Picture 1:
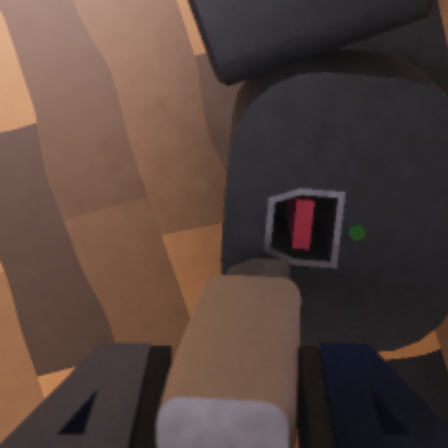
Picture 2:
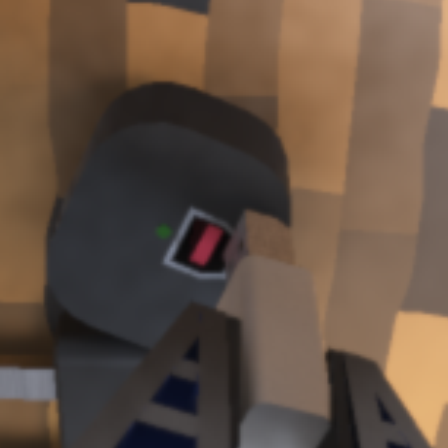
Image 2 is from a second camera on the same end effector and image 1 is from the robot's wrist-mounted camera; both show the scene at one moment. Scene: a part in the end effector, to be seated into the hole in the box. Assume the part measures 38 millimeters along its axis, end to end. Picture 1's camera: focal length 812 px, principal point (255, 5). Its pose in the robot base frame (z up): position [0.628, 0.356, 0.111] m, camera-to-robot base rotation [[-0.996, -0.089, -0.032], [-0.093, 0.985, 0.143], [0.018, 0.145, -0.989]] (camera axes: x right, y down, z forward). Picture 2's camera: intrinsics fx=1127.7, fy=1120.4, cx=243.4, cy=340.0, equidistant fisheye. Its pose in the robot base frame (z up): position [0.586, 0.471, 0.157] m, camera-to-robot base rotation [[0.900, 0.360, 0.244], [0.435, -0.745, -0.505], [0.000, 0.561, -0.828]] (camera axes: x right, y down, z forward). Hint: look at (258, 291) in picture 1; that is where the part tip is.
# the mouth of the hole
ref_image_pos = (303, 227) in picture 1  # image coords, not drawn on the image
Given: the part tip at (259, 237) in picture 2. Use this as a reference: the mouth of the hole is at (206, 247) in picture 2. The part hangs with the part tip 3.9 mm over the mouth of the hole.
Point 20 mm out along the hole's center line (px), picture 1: (319, 310)
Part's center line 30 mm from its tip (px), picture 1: (232, 420)
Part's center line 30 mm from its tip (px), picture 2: (272, 391)
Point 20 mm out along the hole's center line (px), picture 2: (202, 323)
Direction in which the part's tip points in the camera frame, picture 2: [-0.04, -0.69, 0.73]
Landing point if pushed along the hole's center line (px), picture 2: (258, 223)
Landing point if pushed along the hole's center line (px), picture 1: (258, 275)
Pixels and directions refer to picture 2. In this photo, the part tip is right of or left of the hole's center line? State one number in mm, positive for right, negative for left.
7.4
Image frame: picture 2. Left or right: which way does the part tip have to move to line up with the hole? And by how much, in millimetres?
Left, 7.4 mm
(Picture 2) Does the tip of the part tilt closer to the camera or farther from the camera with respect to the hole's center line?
Closer
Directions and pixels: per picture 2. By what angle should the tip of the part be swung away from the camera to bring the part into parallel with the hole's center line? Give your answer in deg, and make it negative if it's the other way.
9
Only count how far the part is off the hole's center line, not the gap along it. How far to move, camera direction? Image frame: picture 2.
4.1 mm away from the camera.
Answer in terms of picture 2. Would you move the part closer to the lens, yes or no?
No
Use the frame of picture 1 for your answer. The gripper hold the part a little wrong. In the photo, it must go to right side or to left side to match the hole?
Right side
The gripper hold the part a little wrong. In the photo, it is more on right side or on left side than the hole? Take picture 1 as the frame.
Left side
